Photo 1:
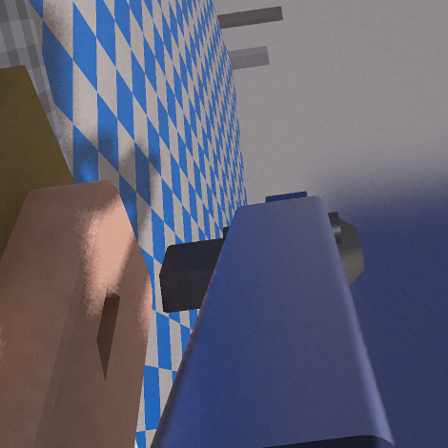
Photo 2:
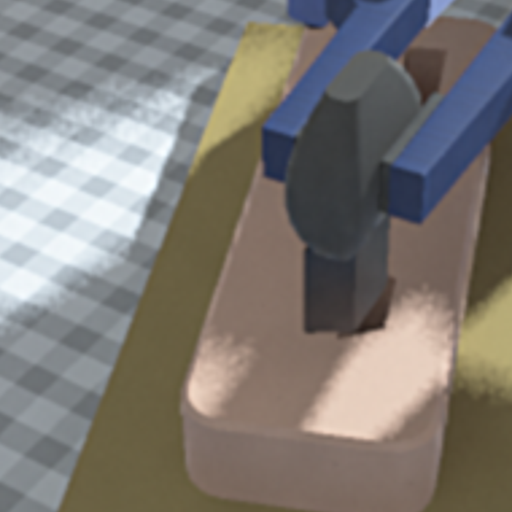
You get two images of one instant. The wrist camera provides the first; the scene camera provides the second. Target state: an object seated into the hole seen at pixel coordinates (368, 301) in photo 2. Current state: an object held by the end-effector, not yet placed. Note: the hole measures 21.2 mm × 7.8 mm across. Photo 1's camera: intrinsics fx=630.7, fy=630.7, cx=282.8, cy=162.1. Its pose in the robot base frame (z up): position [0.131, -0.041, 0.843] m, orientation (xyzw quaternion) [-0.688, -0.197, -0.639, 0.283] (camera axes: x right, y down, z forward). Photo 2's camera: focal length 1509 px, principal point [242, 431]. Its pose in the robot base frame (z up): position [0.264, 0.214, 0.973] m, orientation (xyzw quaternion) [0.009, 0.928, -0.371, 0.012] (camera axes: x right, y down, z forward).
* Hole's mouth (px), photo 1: [107, 324]
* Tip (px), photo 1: [166, 273]
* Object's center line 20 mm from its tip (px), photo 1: [256, 261]
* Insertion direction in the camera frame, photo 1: [-0.99, 0.14, 0.02]
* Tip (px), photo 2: [350, 303]
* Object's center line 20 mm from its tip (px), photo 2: [353, 204]
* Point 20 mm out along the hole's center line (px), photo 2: [372, 208]
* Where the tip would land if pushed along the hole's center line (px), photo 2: [349, 352]
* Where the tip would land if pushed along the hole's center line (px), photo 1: [118, 279]

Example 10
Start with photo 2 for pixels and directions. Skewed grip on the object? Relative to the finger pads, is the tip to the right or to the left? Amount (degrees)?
0°

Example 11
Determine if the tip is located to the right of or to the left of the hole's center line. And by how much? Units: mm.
3.0 mm left

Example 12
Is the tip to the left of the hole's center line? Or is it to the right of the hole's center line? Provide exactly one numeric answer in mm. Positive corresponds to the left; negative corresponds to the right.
3.0

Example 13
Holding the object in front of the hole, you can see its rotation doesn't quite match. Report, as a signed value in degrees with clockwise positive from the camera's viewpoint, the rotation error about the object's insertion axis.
+16 degrees

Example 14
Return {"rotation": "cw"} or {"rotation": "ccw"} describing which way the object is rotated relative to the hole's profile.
{"rotation": "cw"}

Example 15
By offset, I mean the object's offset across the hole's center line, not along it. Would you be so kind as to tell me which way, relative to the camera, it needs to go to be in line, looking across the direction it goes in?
Away from the camera
